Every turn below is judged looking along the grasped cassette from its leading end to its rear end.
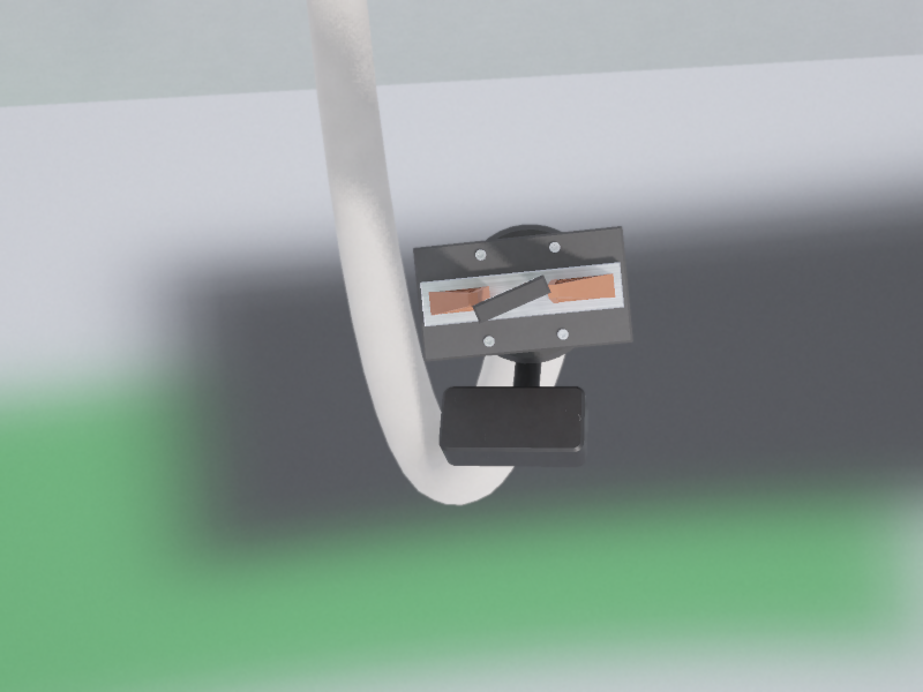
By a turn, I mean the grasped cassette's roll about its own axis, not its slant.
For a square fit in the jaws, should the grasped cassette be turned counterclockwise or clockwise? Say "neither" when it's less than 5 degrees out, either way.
Clockwise
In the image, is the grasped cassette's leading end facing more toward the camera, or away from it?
Toward
